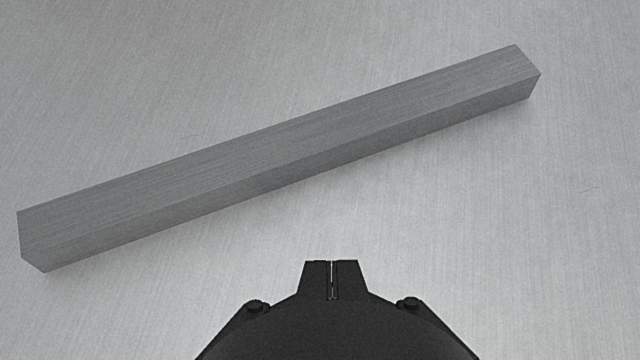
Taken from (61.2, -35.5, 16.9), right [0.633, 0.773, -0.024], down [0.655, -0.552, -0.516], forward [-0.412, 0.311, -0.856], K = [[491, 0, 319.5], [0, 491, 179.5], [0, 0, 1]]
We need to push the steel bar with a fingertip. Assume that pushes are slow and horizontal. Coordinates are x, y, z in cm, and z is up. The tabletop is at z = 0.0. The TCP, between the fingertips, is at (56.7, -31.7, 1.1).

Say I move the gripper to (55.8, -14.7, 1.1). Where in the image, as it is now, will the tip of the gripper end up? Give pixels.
(608, 28)

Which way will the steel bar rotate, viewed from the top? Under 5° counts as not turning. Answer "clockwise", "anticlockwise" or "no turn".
no turn
